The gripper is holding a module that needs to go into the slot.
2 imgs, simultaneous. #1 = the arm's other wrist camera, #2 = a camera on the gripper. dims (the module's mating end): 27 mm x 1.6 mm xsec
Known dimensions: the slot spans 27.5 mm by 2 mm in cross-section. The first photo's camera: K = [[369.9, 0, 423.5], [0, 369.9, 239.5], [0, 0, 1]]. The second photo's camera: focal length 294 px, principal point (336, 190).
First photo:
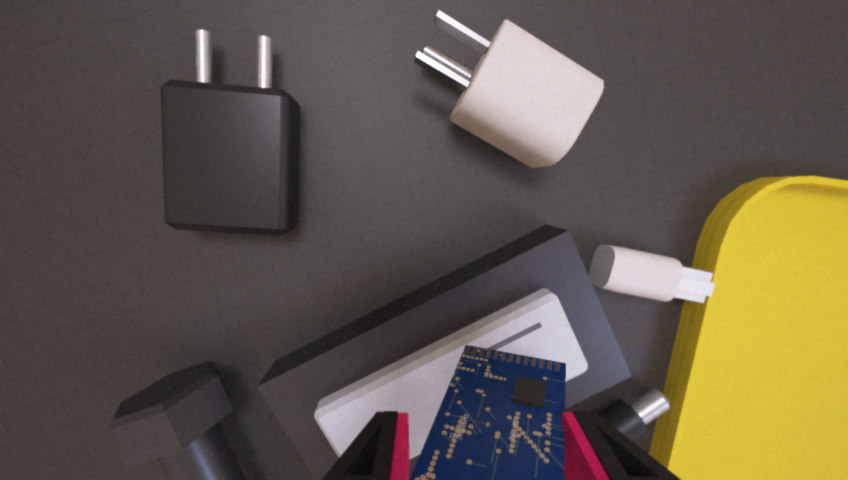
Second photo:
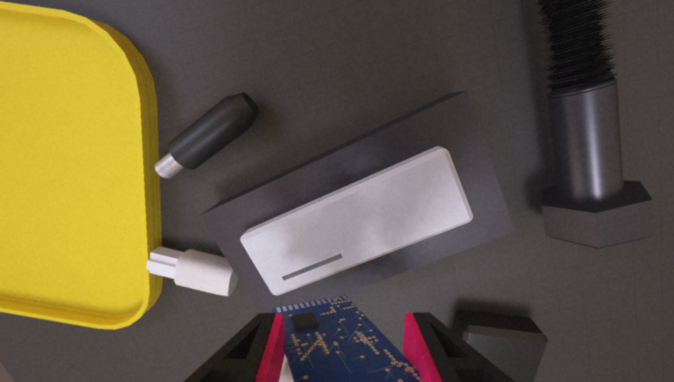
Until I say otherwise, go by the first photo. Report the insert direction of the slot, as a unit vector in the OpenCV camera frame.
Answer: [-0.07, -0.15, 0.99]
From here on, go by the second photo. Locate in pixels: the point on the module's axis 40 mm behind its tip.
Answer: (355, 374)
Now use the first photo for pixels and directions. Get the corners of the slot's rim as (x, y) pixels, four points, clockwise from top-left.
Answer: (464, 359), (539, 321), (542, 326), (466, 364)
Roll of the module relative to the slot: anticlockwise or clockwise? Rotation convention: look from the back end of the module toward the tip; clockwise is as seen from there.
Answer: Clockwise
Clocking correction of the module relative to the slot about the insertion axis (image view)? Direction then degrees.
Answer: CCW 26 deg
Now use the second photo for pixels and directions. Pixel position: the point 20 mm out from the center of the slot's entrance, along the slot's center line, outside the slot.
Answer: (302, 297)
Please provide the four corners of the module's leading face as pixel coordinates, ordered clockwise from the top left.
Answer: (271, 308), (345, 294), (345, 298), (272, 312)
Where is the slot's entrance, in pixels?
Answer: (311, 267)
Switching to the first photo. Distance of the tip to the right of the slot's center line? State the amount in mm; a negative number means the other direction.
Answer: -2.1
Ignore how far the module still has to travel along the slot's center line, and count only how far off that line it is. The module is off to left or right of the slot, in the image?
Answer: Left
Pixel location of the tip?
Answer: (513, 355)
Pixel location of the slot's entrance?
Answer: (503, 343)
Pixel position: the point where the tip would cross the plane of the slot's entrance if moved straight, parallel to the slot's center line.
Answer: (497, 331)
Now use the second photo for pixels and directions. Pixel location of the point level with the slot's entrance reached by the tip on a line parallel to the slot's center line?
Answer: (316, 276)
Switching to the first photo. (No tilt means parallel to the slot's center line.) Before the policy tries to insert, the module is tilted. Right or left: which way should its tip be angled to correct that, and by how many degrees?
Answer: Left, 24 degrees
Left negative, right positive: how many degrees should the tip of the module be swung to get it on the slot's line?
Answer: -24°
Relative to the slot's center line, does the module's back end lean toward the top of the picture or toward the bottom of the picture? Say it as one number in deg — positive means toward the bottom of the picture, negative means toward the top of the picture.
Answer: 12
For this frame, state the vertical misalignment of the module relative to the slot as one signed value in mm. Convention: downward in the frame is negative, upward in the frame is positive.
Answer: +4.2 mm
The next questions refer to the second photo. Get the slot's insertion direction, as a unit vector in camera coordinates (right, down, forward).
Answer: [0.07, -0.28, 0.96]
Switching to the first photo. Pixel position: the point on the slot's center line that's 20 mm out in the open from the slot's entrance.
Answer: (523, 374)
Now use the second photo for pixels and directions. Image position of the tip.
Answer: (310, 303)
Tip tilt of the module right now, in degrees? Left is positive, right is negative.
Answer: +20°
